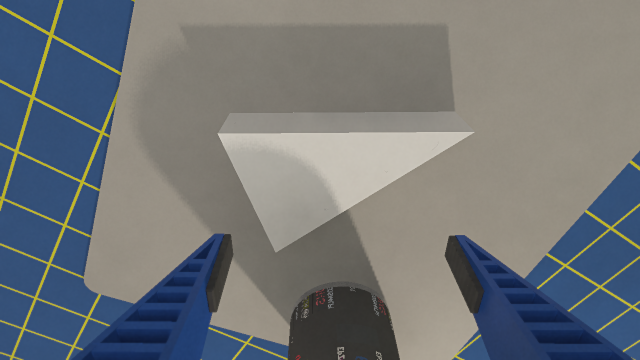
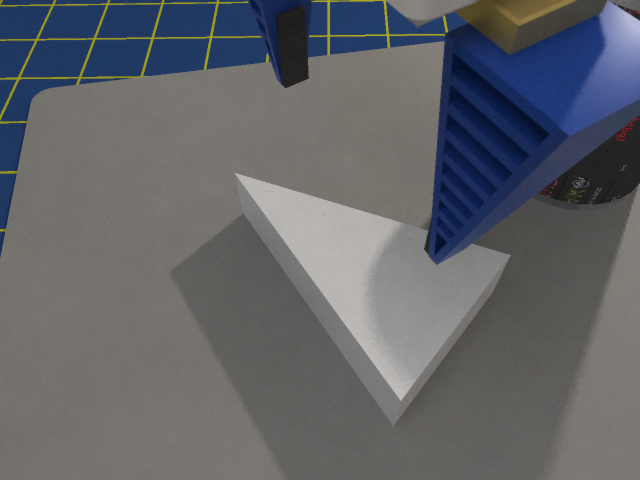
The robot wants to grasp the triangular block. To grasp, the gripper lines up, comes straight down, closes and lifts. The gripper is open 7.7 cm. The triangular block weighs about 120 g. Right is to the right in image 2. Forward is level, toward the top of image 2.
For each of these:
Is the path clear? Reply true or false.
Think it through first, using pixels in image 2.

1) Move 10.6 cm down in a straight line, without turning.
Path of the gripper's tip: (359, 154) to (351, 312)
Height above the table: 9.2 cm to -1.4 cm
After 6.3 cm, a finger hits the triangular block at (423, 336).
Answer: false
